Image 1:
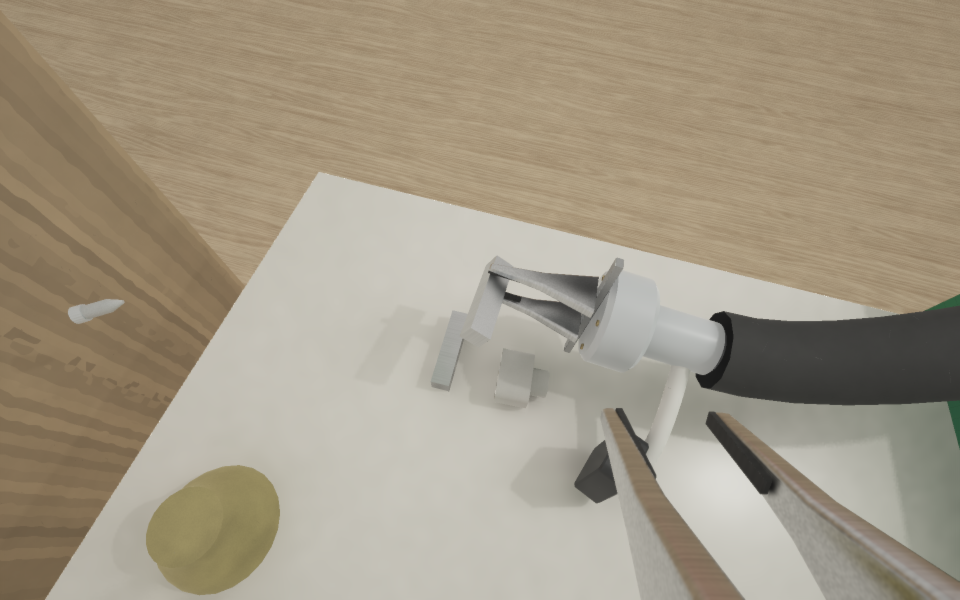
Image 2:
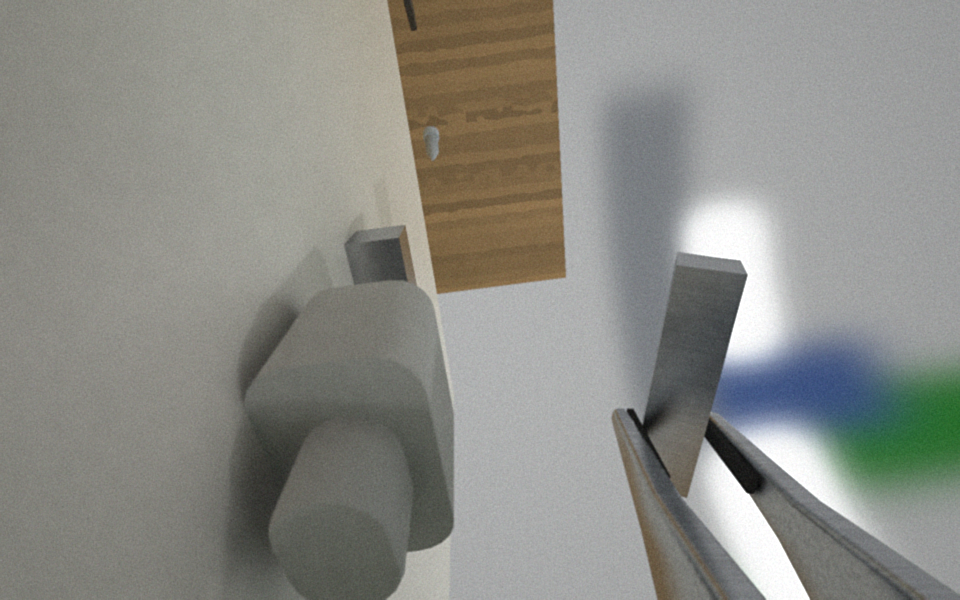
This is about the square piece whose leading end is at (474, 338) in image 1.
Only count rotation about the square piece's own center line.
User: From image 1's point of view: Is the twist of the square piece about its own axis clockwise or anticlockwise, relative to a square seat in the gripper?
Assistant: Clockwise
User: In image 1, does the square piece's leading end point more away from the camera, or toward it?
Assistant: Toward
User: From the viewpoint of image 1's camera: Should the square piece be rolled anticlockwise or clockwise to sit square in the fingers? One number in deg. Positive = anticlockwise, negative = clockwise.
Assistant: 24
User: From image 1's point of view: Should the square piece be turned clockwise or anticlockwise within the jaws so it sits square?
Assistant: Anticlockwise
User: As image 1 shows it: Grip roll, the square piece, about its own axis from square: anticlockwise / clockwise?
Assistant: Clockwise
